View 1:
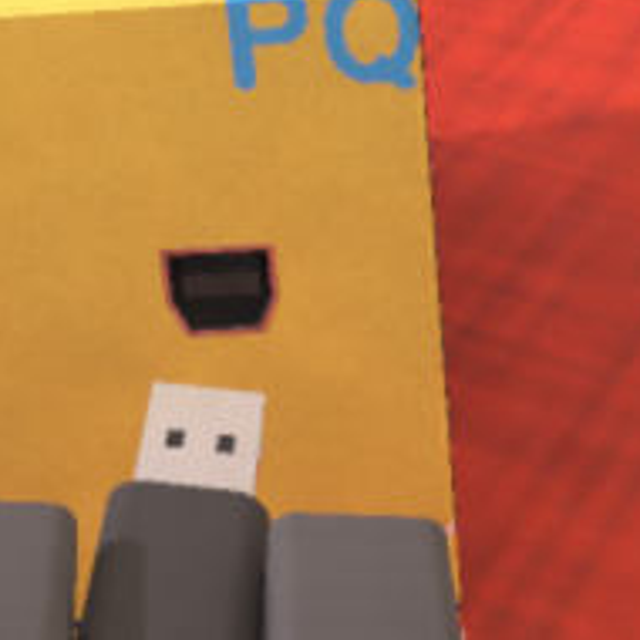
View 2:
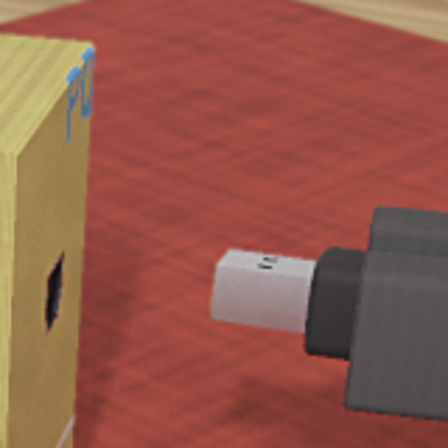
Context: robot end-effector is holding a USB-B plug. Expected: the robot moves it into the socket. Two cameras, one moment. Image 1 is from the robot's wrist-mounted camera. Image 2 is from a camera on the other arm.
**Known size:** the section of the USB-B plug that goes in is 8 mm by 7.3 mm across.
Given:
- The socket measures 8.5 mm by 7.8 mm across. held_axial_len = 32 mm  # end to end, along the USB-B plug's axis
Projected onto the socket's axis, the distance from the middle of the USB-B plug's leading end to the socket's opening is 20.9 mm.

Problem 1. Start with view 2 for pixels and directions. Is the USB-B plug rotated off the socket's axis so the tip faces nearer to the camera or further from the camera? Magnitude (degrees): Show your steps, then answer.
If it were straight, the USB-B plug would be seen about 83° from end-on
It's seen about 80° from end-on
Its back end leans 83 - 80 = 3° nearer to the camera, so its tip points further from the camera
Final answer: Further, 3°

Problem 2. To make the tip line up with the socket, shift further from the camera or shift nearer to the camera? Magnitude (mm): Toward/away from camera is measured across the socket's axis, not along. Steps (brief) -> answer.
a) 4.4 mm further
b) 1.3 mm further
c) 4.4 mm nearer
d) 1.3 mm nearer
View 2: tip at [218, 285], socket at [53, 294]
View 1: tip at [207, 426], socket at [221, 290]
Let g be the gap along the axis, d the offset away from view 2's camera, and s the offset downward in view 2
s ≈ -3.7 mm
In view 2 it looks 20.2 mm out along the axis: 0.98 g + 0.19 d = 20.2
In view 1 it looks -0.3 mm across the axis (right is positive): 0.97 d - 0.26 s = -0.3
Solving: g = 20.9 mm, d = -1.3 mm
Final answer: b

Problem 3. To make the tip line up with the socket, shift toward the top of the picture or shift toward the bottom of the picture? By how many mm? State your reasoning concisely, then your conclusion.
Tip at [218, 285], socket at [53, 294]
Gap along the axis ≈ 20.9 mm
Pushed straight in, it lands at [55, 265]
Its miss has a component of 29.3 px toward the top of the picture
Scale that way ≈ 7.86 px/mm
Offset = 29.3 / 7.86 = 3.7 mm
Final answer: Down, 3.7 mm

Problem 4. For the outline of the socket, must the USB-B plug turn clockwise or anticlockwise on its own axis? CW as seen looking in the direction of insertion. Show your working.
Across its tip, its midline runs from [215, 313] to [222, 257]
Matched to the socket, that would run from [216, 311] to [221, 258]
So it's rolled about 8° clockwise
Final answer: Anticlockwise

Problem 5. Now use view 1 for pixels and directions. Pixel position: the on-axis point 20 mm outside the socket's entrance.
[208, 461]

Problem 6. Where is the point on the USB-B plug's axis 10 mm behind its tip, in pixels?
[191, 529]

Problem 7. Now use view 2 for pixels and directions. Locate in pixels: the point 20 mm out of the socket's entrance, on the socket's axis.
[208, 314]

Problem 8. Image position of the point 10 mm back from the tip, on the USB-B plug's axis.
[298, 296]

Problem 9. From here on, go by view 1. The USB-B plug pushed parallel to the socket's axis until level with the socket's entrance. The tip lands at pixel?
[221, 251]

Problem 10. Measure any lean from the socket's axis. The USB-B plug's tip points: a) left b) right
b

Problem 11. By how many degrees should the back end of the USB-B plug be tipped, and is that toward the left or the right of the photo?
3°, toward the right.

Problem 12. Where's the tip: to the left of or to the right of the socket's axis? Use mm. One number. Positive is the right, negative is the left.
-0.3
